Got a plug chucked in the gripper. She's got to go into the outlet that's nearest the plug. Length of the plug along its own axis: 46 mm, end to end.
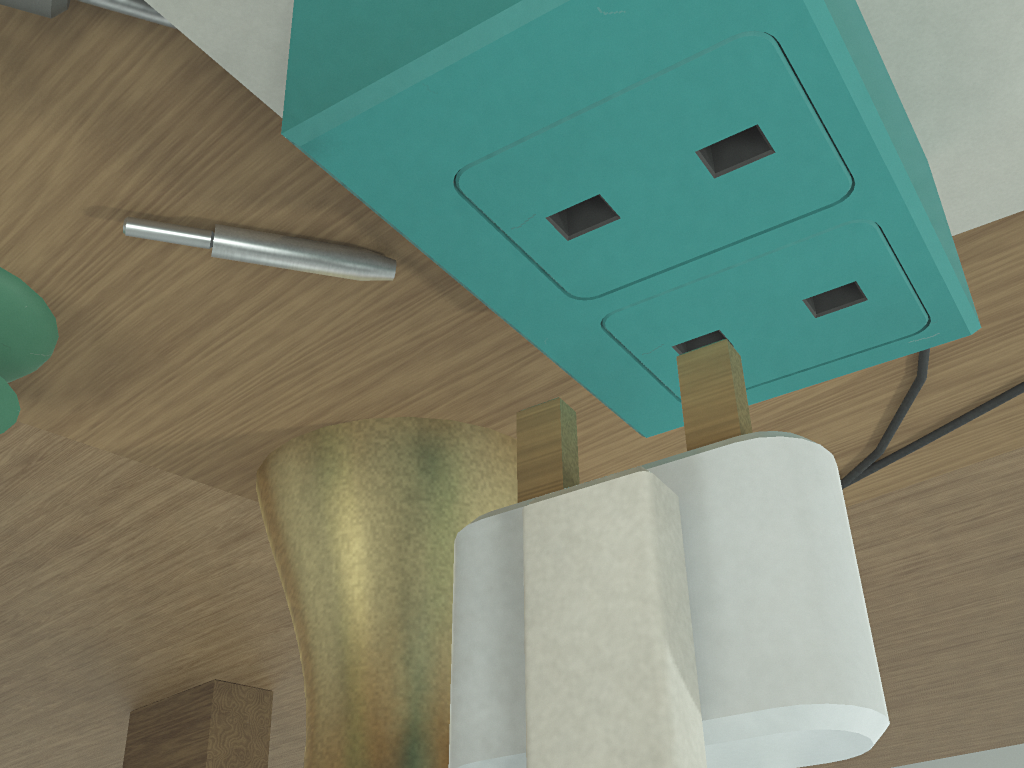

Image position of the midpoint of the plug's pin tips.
[624, 382]

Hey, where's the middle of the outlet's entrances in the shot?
[656, 186]

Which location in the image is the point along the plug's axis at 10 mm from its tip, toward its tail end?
[629, 453]

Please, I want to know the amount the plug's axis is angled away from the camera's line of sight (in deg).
56 degrees

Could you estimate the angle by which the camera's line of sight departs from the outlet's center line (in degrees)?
49 degrees

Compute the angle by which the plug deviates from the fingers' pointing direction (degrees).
0 degrees

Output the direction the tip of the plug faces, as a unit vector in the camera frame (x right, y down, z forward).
[-0.01, -0.83, 0.56]

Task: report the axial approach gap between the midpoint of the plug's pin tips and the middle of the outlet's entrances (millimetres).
26.9 mm

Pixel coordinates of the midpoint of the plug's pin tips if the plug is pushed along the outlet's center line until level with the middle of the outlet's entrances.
[605, 209]

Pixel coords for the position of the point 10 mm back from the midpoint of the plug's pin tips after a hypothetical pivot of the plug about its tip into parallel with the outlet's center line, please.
[632, 455]

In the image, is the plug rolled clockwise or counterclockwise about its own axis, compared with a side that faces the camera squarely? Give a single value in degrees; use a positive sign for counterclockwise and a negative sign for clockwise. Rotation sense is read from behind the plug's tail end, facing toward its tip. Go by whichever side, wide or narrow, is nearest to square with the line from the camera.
25

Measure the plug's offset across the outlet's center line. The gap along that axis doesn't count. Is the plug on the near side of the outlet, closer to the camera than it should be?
No

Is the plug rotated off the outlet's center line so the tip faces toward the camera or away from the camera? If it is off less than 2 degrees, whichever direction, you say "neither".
Away

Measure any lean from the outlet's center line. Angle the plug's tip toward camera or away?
toward

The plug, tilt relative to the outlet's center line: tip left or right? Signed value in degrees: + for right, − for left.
1

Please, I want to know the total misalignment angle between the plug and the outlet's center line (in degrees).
3 degrees
